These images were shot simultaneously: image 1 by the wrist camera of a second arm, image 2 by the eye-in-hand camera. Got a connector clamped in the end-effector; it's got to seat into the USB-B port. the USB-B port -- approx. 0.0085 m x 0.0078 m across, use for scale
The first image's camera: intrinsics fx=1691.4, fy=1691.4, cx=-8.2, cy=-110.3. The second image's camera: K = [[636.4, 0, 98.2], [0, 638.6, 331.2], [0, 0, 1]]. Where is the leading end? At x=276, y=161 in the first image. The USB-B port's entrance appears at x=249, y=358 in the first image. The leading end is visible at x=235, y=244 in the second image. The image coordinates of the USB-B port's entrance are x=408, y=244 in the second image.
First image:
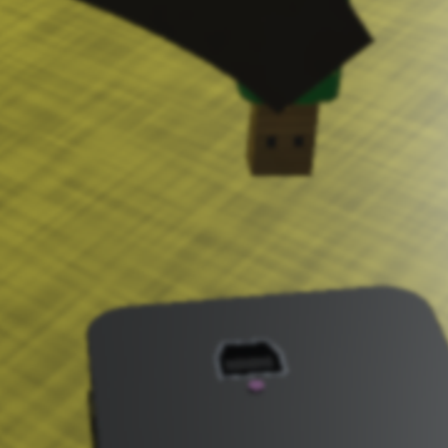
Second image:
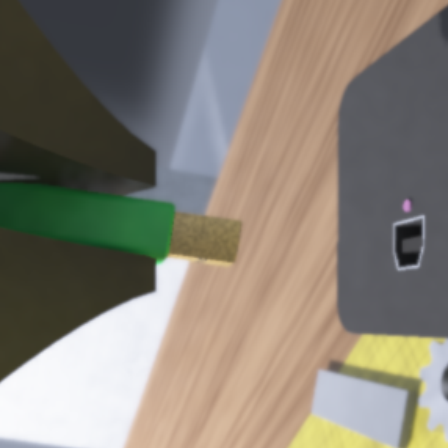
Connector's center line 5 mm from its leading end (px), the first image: x=279, y=130
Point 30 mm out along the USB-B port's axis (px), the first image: x=239, y=162
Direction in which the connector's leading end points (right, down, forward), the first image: [-0.01, 0.90, 0.44]
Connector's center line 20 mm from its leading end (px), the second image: x=124, y=229
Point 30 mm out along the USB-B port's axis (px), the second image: x=241, y=242
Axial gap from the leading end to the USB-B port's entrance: 29.7 mm
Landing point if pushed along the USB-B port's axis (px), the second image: x=393, y=246
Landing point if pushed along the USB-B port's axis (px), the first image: x=284, y=356
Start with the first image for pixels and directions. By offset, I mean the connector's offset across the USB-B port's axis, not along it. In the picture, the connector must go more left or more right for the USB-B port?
More left
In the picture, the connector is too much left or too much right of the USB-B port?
Too much right
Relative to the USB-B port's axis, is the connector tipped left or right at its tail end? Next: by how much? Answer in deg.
6.7° right
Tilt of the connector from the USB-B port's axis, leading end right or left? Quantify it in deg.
6.7° left
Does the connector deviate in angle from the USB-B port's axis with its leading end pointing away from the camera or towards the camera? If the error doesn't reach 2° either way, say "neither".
Away
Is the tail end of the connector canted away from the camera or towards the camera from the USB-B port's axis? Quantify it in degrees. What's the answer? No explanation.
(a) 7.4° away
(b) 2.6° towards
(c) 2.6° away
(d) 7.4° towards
d
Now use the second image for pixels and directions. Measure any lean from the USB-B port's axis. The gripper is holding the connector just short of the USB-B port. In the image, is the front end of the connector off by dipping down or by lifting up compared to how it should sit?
down
